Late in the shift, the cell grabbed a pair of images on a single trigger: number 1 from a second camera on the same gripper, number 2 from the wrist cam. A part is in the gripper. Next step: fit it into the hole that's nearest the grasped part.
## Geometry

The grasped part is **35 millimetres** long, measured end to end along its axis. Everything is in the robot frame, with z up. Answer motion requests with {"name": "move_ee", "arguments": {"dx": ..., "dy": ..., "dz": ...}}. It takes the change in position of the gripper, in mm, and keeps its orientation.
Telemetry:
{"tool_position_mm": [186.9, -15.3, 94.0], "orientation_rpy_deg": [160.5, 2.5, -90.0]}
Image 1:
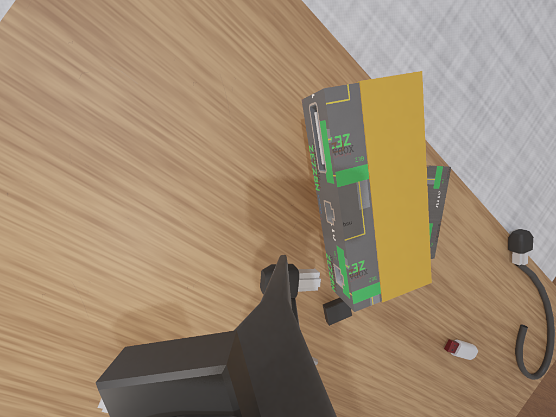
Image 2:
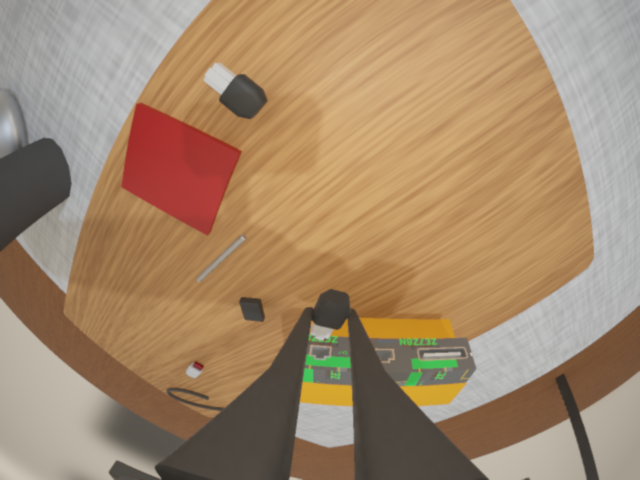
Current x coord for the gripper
186.9 mm
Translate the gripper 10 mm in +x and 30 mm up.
{"name": "move_ee", "arguments": {"dx": 10.0, "dy": 0.0, "dz": 30.0}}
